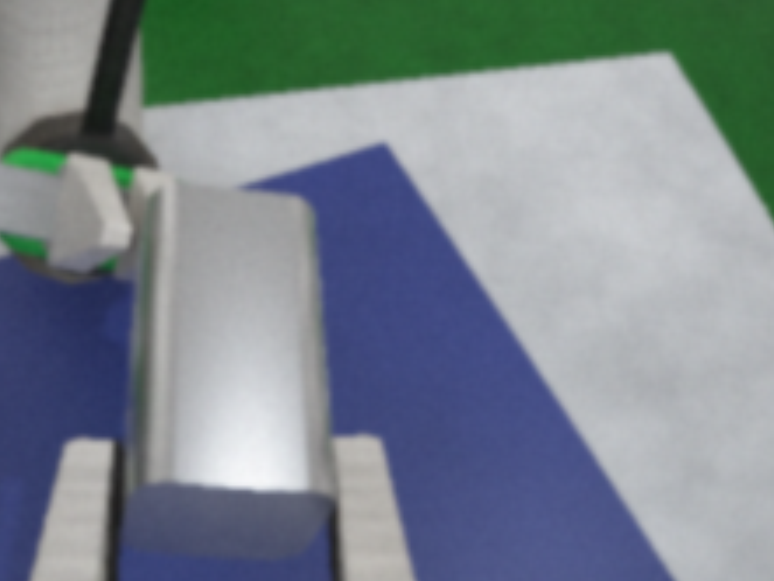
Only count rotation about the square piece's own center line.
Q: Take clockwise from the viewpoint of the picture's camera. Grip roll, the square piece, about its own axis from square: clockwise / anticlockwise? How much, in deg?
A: clockwise, 12 degrees
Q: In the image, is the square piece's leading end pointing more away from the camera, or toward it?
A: away
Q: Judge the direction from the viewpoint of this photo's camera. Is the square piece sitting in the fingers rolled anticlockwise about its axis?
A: no
